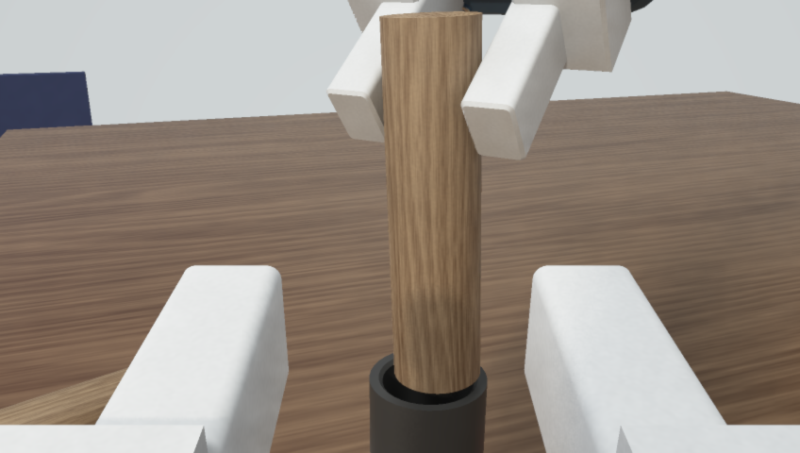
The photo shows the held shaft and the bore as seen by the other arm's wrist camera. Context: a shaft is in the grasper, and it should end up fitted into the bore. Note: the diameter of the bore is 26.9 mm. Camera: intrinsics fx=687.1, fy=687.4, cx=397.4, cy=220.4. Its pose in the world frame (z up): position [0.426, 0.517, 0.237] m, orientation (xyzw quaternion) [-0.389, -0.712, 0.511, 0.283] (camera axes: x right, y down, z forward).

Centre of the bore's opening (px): (428, 376)
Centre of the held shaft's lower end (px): (437, 369)
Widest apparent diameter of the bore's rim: 91 px
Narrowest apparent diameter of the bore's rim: 48 px
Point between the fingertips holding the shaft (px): (421, 125)
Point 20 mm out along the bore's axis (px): (429, 315)
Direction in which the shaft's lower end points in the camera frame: [0.04, 0.94, 0.33]
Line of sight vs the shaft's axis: 58°
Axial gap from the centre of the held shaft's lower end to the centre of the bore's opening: 0.4 cm
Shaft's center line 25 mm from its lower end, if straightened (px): (439, 289)
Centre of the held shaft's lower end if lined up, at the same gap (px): (428, 365)
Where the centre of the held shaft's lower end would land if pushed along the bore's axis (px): (436, 380)
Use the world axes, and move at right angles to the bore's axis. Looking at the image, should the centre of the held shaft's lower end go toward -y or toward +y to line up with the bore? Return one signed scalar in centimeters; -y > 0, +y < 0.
0.3
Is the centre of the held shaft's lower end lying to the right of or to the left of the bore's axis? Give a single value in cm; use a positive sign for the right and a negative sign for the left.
0.3
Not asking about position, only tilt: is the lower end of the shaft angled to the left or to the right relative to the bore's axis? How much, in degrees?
2° right
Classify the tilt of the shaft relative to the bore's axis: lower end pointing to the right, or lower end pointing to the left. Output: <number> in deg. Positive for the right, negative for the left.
2
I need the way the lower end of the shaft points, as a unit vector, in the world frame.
[-0.04, 0.02, -1.00]
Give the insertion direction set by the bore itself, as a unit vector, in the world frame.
[0.00, 0.00, -1.00]
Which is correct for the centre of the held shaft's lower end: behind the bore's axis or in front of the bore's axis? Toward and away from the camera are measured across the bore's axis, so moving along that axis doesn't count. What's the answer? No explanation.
In front
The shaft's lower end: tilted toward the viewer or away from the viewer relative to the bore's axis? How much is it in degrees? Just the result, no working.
1° away
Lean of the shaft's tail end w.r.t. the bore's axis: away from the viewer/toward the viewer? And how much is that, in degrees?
1° toward
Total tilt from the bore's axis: 3°
